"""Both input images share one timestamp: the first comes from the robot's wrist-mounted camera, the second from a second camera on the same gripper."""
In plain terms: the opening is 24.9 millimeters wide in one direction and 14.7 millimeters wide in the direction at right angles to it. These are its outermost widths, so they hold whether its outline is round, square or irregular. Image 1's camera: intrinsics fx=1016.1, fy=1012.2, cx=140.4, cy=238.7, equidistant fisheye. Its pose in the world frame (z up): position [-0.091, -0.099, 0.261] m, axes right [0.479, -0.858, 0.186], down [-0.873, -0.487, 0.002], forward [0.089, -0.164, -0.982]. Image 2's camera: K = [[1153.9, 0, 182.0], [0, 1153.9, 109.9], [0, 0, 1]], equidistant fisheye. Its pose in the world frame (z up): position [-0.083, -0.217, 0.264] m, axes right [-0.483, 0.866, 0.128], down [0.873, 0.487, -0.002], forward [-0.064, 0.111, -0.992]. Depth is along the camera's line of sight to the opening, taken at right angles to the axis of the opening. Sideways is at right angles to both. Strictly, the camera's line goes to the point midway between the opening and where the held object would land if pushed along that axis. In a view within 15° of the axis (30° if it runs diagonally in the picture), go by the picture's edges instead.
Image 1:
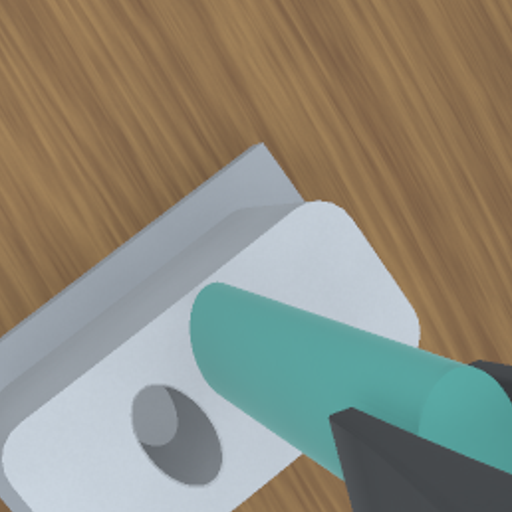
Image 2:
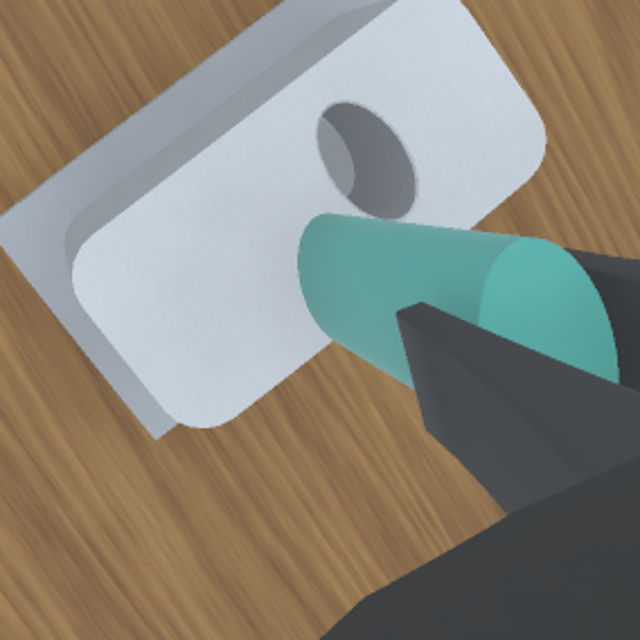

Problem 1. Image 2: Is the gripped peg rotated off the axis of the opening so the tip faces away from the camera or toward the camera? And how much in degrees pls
away, 3°
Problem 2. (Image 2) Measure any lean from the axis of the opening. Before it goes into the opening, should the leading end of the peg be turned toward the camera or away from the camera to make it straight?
toward
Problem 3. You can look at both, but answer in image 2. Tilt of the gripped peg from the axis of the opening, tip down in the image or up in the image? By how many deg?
down, 2°
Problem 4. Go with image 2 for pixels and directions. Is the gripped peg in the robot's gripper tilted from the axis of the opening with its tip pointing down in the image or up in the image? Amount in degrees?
down, 2°
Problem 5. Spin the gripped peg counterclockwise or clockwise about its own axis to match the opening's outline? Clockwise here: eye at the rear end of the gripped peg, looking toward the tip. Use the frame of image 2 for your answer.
counterclockwise
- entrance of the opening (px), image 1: (178, 436)
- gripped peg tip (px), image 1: (227, 342)
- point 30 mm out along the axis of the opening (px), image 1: (216, 468)
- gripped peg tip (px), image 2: (340, 280)
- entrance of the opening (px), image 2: (368, 161)
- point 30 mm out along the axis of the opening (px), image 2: (421, 169)
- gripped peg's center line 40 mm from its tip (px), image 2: (403, 303)
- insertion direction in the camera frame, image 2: [-0.13, 0.00, 0.99]
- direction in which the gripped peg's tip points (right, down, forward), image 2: [-0.09, 0.06, 0.99]
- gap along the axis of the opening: 9.1 mm
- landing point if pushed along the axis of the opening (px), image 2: (327, 273)
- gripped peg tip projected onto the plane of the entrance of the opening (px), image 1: (215, 337)
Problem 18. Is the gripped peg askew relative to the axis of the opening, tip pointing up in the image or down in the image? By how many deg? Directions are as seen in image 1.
up, 2°
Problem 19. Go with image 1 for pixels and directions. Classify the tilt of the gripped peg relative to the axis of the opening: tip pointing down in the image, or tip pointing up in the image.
up
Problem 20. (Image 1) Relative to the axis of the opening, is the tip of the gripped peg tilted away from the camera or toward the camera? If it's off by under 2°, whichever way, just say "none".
toward
